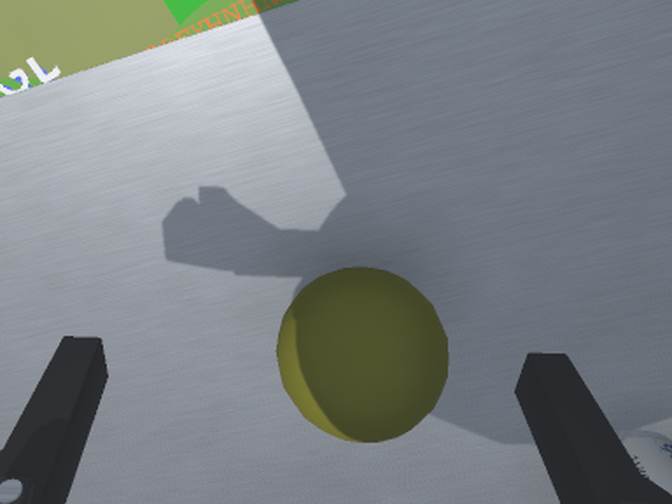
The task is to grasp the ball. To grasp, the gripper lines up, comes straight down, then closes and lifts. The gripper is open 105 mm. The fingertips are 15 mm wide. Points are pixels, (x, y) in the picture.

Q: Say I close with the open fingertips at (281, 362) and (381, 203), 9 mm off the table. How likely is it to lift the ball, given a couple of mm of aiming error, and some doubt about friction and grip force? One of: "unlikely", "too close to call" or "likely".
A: likely
